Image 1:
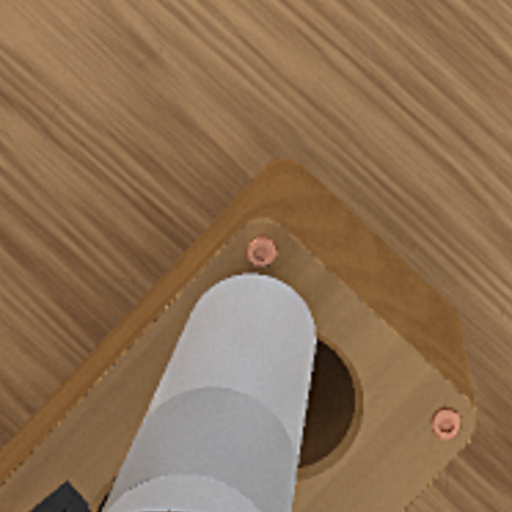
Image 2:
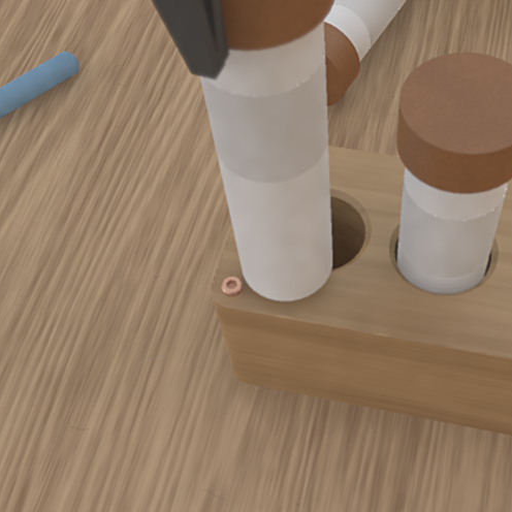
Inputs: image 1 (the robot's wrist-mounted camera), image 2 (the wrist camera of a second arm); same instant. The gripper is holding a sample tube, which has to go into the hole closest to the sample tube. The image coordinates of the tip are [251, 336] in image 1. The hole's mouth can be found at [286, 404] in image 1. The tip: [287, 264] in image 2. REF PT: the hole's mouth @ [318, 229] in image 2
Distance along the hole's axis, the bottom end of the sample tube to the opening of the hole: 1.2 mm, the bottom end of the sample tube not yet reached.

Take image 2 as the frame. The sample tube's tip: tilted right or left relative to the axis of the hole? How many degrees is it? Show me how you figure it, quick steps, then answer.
Tip at [287, 264]
50 mm back along its center line: [269, 122]
If it were straight, that would be at [269, 122]
The difference has a component of 0.1 px right
At about 5.15 px/mm, that's 0.1 / 5.15 = 0.0 mm
Its tail end leans asin(0.0 / 50) = 0° that way
=> 0 degrees
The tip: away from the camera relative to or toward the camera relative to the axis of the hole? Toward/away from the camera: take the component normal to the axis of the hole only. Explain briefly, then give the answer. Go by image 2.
Image 2: tip at [287, 264], hole at [318, 229]
Image 1: tip at [251, 336], hole at [286, 404]
Let g be the gap along the axis, d the offset away from image 2's camera, and s the offset to the right in image 2
s ≈ -8.6 mm
In image 2 it looks -8.1 mm out along the axis: 0.59 g + 0.81 d + 0.03 s = -8.1
In image 1 it looks -8.0 mm across the axis (right is positive): 0.97 d - 0.26 s = -8.0
Solving: g = 1.2 mm, d = -10.6 mm
=> toward
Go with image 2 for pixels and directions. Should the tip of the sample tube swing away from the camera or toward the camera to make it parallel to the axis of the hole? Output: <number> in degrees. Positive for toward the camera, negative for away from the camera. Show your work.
If it were straight, the sample tube would be seen about 34° from end-on
It's seen about 34° from end-on
Its tail end leans 34 - 34 = 0°
=> 0
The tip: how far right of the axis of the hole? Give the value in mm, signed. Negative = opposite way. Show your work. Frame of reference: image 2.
Tip at [287, 264], hole at [318, 229]
Gap along the axis ≈ 1.2 mm
Pushed straight in, it lands at [287, 266]
Its miss has a component of 34.1 px left
Scale that way ≈ 3.97 px/mm
Offset = 34.1 / 3.97 = 8.6 mm
=> -8.6
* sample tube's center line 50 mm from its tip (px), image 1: [207, 488]
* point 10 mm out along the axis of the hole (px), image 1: [281, 431]
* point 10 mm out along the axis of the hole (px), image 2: [316, 205]
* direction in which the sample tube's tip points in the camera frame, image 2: [0.04, 0.50, 0.86]
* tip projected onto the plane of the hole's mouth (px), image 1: [252, 334]
